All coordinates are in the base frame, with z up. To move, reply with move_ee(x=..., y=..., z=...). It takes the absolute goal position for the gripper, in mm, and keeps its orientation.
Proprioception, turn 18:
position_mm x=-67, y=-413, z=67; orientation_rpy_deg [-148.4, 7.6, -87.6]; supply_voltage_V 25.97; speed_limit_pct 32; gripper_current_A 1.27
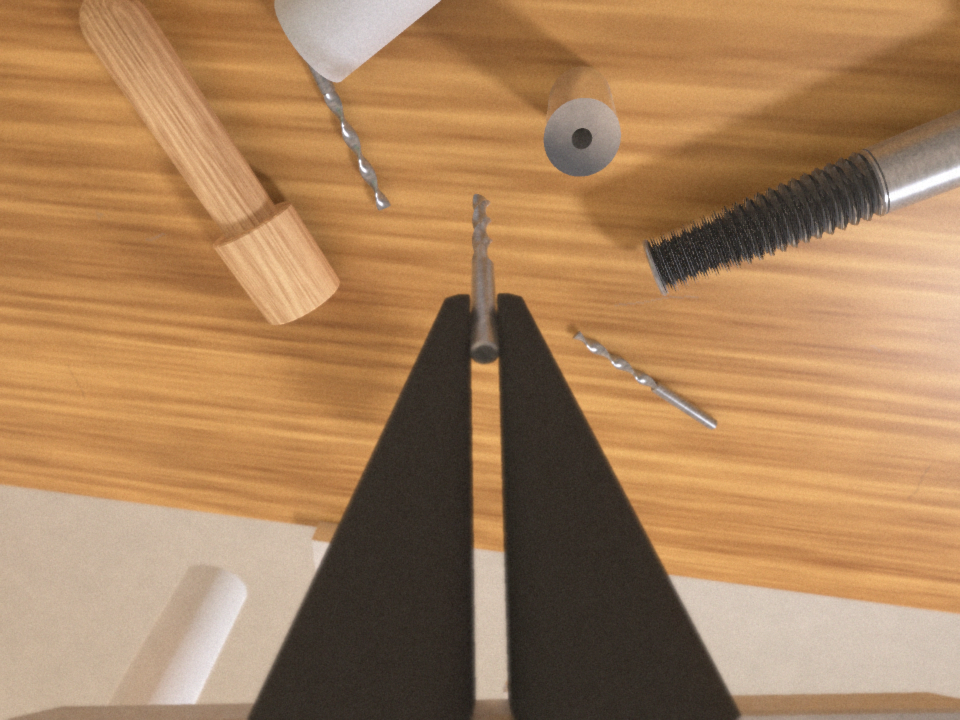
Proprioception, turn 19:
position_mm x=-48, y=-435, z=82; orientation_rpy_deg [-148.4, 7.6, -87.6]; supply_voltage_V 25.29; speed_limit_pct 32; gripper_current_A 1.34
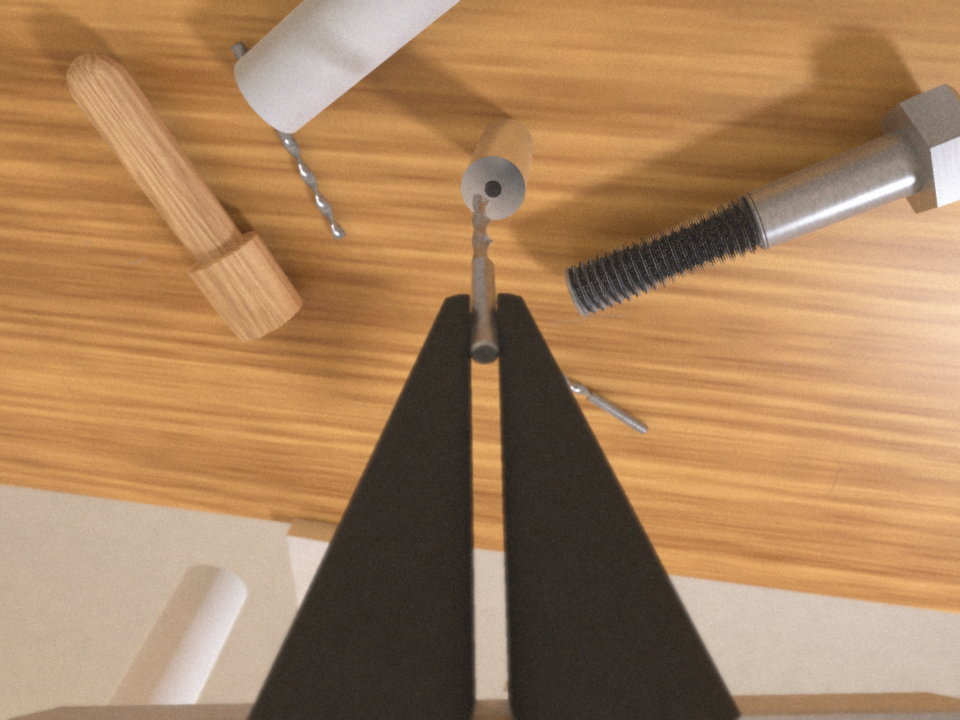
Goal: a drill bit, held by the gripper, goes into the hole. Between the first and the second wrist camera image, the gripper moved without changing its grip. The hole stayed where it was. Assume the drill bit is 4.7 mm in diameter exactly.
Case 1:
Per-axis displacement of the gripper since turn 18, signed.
x=19, y=-22, z=15
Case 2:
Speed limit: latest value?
32%
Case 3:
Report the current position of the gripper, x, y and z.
x=-48, y=-435, z=82
